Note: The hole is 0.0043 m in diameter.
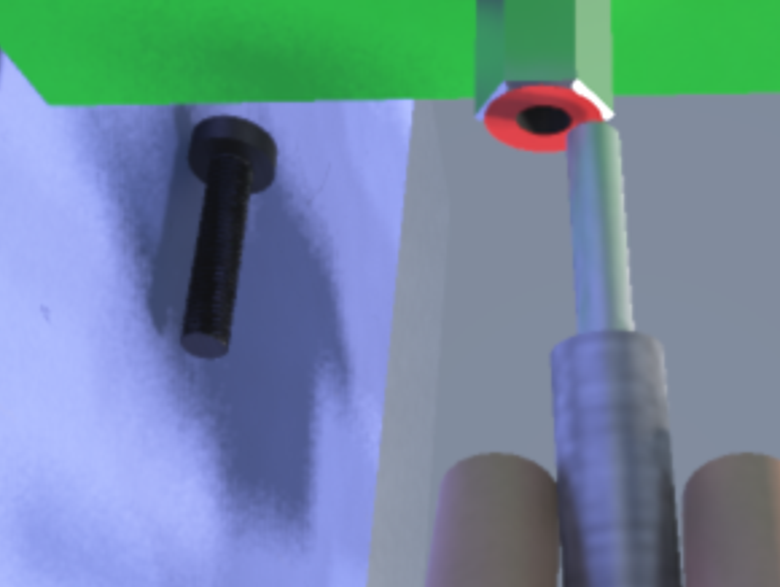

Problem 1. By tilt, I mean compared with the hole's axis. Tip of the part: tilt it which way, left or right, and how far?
2° to the right

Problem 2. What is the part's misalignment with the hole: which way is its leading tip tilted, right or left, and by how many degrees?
Left, 2 degrees

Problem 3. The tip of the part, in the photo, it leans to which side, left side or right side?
left

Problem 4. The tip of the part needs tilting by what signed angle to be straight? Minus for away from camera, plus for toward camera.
+2°

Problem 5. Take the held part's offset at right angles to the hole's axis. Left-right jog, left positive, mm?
3.6 mm

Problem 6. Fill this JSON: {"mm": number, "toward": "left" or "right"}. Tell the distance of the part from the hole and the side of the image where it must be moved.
{"mm": 3.6, "toward": "left"}

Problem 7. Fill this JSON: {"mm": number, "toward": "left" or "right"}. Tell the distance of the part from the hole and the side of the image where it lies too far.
{"mm": 3.6, "toward": "right"}
